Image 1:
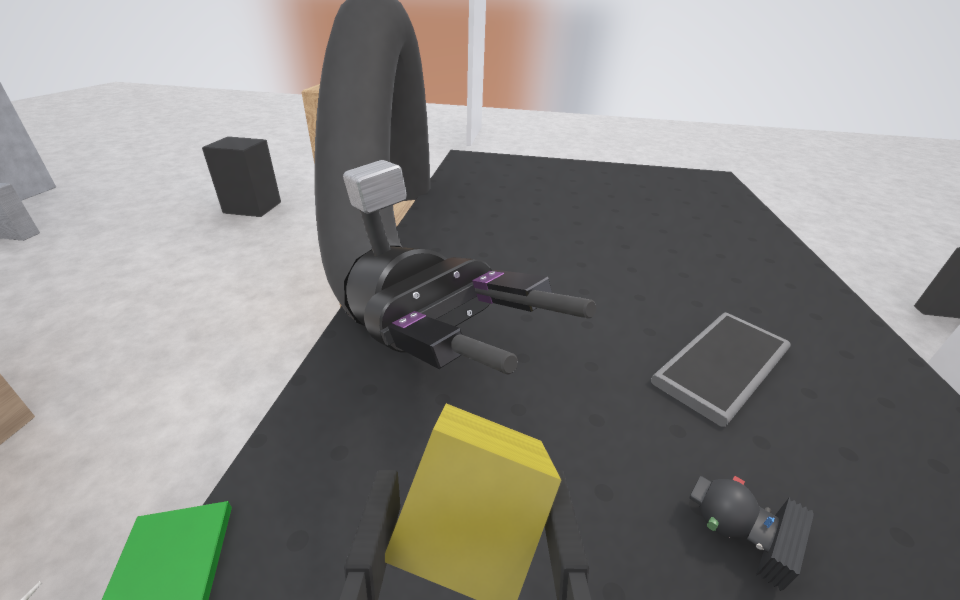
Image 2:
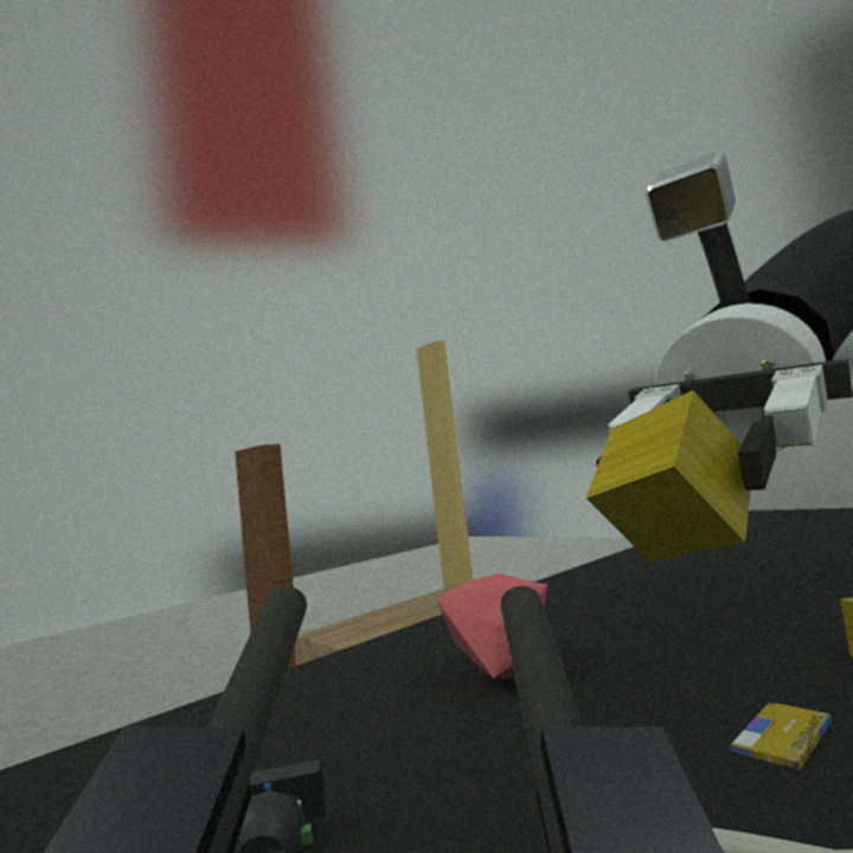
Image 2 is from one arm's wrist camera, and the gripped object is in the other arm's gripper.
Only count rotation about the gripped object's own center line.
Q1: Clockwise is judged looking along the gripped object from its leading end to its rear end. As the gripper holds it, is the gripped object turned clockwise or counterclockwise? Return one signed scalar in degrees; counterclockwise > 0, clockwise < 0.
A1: 21
